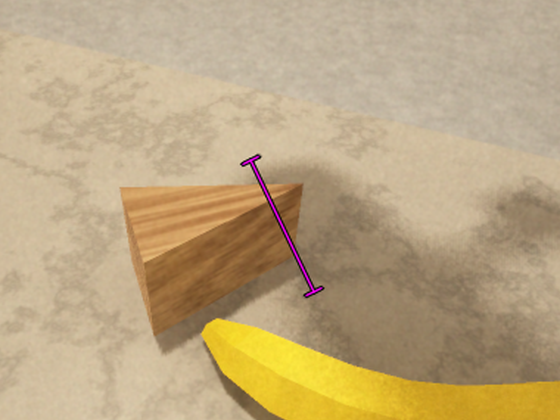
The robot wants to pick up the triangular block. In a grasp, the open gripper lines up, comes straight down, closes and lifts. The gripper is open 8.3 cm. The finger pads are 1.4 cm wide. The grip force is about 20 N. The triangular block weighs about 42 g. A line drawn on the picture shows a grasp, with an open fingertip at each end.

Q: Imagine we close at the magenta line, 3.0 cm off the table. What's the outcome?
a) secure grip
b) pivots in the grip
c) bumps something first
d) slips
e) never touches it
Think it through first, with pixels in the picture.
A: Open fingertips: (250, 160) and (313, 291)
Way in: clear.
The fingers overlap it by 1.4 cm from their tips.
Width at the pads: 1.0 cm
Once gripped, the pads press on it about 15° from head-on.
Weight: about 42 g
Center of mass: (193, 247), 3.7 cm horizontally from the middle of where it's gripped
The pads can hold that.
Answer: a
